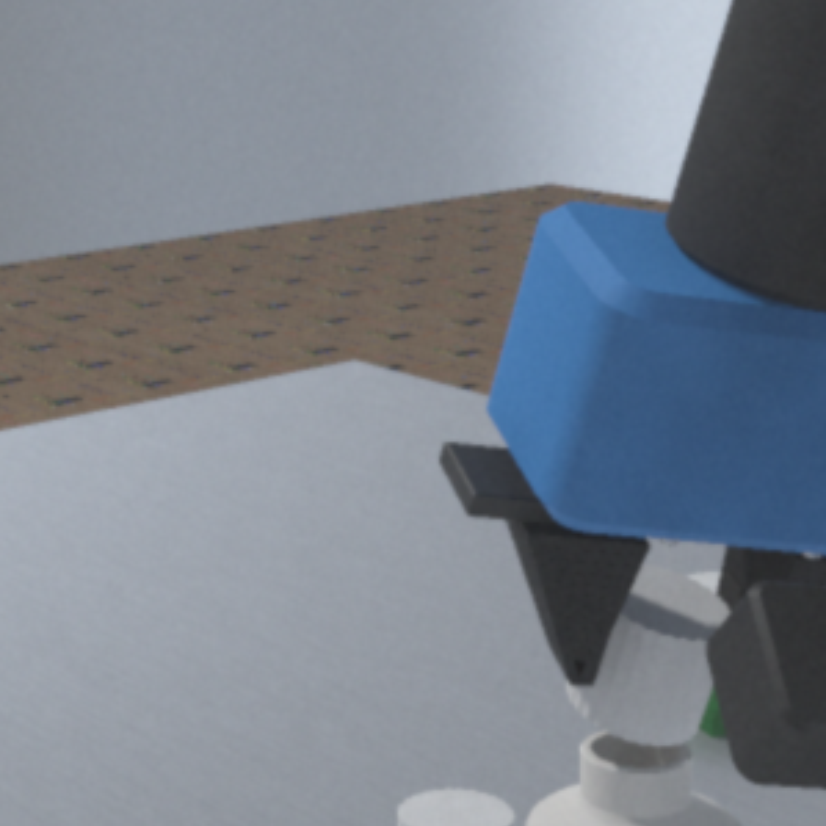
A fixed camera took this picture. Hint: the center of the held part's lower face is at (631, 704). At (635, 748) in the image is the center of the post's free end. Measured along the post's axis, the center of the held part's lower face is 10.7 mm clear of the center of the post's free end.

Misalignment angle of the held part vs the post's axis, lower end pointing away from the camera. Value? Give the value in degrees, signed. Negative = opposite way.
9

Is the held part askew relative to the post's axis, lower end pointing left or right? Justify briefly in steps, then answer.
Lower end at (631, 704)
20 mm back along its center line: (654, 633)
If it were straight, that would be at (632, 623)
The difference has a component of 22.6 px right
At about 4.35 px/mm, that's 22.6 / 4.35 = 5.2 mm
Its top leans asin(5.2 / 20) = 15° that way, so its lower end points left
=> Left

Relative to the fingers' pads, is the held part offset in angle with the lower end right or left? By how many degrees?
0°
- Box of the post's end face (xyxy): [582, 728, 689, 770]
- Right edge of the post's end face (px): (689, 752)
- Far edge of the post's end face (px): (635, 728)
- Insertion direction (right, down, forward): [0.02, 0.99, 0.15]
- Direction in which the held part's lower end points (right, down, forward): [-0.20, 0.92, 0.34]
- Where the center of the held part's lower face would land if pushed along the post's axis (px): (631, 747)
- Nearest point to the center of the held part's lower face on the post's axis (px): (636, 706)
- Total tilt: 18°
